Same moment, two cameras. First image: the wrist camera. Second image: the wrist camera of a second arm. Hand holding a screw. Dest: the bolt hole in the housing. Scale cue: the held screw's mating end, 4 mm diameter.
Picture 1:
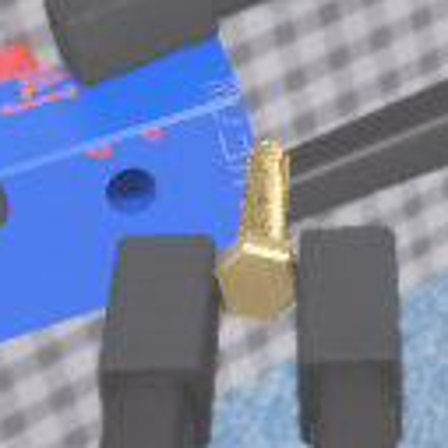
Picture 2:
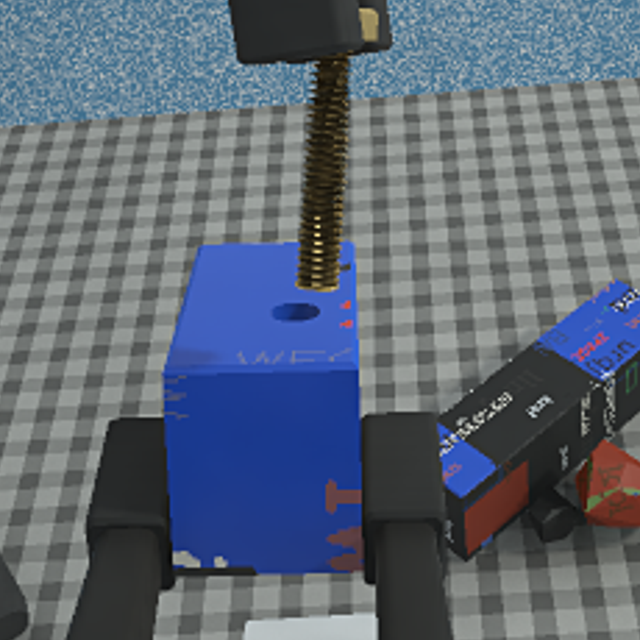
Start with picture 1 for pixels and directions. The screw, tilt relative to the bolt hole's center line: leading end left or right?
right

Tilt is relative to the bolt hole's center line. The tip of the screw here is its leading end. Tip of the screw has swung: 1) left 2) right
2

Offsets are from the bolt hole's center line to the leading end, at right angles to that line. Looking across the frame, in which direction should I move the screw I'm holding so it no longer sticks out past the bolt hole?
To the left.

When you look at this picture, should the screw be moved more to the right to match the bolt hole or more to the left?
left

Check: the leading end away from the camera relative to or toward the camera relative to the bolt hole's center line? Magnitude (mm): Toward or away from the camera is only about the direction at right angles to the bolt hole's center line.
toward, 2.6 mm

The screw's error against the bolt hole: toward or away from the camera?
Toward

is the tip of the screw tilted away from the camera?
yes

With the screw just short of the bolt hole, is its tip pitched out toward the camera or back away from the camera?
Back away from the camera

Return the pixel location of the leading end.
(268, 160)

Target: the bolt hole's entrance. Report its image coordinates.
(132, 191)

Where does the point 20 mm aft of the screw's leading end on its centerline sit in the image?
(258, 261)

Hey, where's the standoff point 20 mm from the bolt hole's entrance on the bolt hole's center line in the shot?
(154, 298)

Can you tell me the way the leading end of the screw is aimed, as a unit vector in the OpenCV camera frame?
[-0.04, -0.26, 0.96]

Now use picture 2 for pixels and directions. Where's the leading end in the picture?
(317, 287)

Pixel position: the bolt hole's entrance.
(294, 312)

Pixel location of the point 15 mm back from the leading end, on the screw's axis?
(329, 115)

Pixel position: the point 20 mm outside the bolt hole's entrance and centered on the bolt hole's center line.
(288, 112)

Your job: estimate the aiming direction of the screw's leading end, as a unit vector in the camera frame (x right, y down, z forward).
[-0.07, 0.99, 0.08]

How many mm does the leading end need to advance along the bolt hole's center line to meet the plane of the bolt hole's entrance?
7.4 mm

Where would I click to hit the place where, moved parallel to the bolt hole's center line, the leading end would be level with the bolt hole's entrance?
(319, 366)

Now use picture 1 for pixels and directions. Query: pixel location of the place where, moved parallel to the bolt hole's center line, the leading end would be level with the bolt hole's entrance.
(255, 126)

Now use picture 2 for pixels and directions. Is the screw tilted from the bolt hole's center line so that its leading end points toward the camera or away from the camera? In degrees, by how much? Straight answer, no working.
toward, 11°
